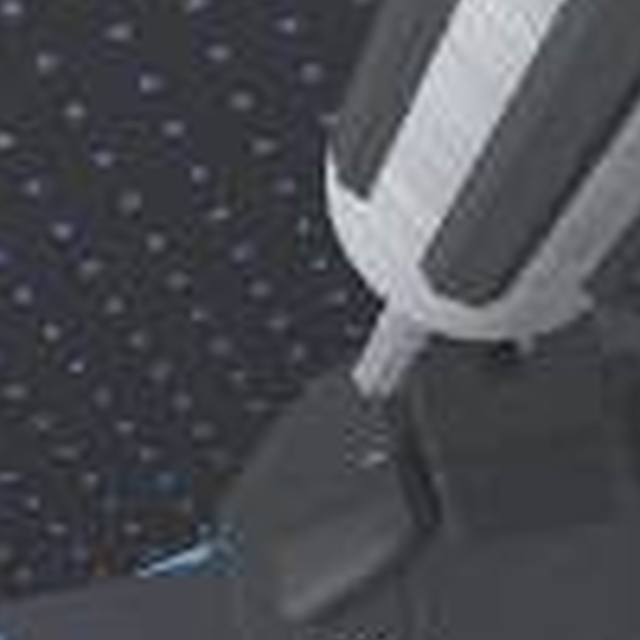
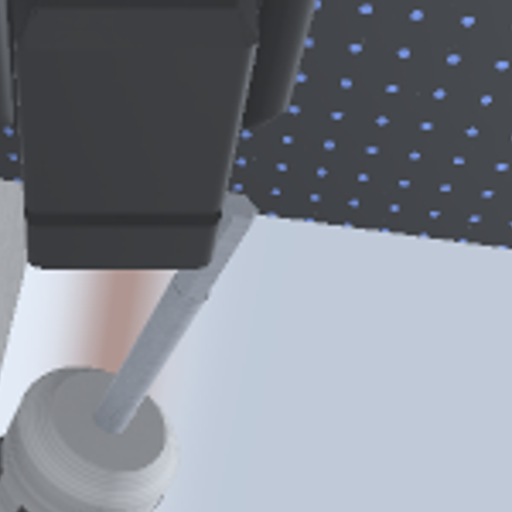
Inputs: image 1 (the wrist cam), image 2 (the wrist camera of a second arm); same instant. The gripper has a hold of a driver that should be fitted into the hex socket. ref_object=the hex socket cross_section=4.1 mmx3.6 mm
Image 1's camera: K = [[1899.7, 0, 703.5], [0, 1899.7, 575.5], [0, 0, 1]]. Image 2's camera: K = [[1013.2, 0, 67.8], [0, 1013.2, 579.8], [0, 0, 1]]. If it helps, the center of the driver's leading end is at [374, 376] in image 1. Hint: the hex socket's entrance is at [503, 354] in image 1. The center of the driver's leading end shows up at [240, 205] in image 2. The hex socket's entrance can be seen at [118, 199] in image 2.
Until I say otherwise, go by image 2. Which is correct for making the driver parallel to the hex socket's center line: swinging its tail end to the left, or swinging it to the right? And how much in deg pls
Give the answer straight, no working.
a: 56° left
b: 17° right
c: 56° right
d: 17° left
b
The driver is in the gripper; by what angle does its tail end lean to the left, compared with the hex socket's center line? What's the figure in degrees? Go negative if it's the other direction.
+17
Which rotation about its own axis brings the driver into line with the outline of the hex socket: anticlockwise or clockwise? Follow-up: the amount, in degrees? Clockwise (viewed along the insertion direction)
5° anticlockwise
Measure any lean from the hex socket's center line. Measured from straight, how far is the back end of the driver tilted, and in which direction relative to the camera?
12°, toward the camera
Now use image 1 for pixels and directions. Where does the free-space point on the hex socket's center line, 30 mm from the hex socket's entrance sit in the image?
[460, 154]
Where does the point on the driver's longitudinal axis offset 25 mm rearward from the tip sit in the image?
[445, 255]
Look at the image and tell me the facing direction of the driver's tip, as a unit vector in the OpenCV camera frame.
[-0.35, 0.24, 0.90]
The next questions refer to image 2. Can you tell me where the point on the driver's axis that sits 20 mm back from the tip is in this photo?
[149, 354]
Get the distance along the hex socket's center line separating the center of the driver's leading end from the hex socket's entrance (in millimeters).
1
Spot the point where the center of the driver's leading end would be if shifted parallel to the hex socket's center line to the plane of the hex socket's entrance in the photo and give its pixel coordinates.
[241, 199]
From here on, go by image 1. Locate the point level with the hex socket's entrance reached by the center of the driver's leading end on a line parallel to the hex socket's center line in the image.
[376, 380]
